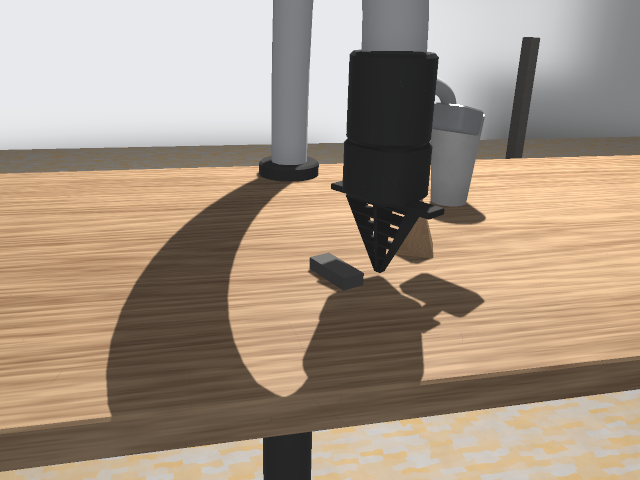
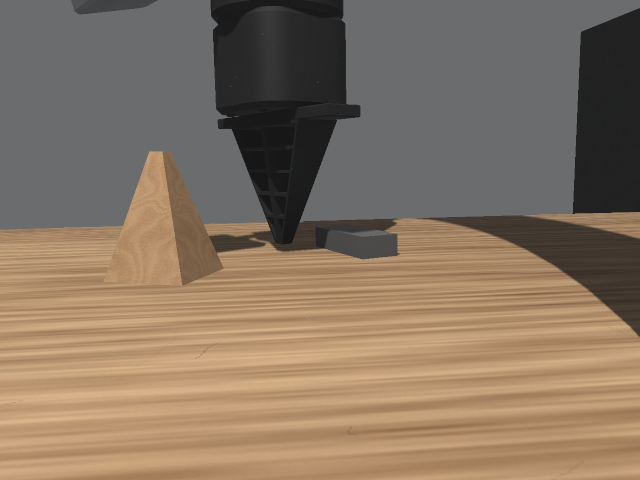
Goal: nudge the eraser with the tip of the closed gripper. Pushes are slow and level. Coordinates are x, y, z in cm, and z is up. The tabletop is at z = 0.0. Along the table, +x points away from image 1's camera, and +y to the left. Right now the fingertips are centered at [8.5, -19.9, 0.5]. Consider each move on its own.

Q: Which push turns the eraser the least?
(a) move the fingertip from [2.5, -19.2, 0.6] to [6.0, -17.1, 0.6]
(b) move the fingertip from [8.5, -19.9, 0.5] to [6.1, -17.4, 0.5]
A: (a)

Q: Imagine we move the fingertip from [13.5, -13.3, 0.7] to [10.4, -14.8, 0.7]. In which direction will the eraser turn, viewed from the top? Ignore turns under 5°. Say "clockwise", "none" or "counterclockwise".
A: none

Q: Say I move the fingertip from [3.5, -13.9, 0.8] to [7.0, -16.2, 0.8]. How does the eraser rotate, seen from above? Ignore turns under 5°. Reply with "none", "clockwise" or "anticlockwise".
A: anticlockwise

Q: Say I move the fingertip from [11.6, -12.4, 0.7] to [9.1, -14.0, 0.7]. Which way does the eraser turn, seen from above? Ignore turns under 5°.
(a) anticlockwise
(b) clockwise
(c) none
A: a

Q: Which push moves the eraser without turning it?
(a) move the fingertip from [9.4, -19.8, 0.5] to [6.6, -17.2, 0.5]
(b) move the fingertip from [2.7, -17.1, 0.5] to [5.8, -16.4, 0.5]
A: (b)

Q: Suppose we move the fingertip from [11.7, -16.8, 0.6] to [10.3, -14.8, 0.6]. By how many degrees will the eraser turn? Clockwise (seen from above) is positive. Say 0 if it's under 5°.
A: -18

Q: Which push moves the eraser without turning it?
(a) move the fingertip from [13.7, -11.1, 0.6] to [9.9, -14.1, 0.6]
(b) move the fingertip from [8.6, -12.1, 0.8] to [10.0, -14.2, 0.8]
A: (a)

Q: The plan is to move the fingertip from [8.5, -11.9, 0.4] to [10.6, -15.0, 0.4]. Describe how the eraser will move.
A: It slides, and turns clockwise by about 35° (seen from above).

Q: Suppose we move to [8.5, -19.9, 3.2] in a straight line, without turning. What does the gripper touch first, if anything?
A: Nothing

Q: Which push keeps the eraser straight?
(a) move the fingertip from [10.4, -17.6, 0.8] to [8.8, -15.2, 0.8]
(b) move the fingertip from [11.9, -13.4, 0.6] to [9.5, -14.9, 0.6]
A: (b)
